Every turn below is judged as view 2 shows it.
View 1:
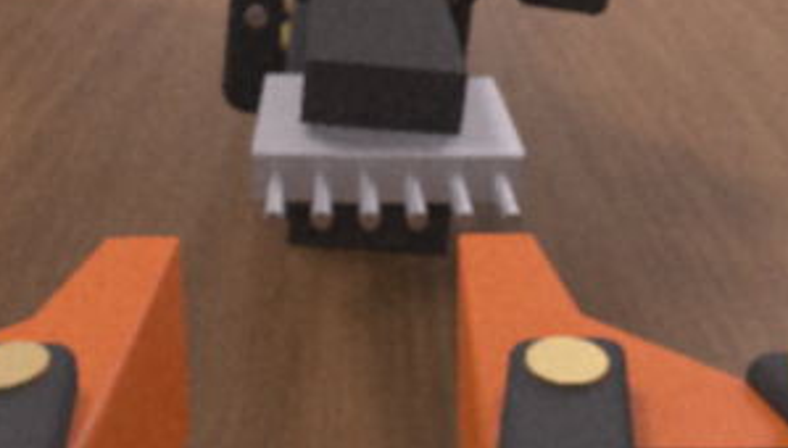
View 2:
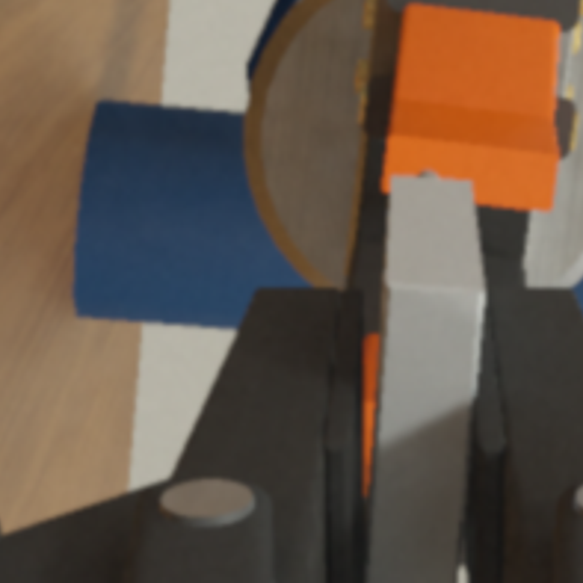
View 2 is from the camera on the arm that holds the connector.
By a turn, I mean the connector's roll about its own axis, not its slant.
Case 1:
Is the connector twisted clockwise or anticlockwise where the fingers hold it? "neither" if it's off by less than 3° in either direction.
Clockwise
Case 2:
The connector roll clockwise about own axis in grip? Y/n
Yes
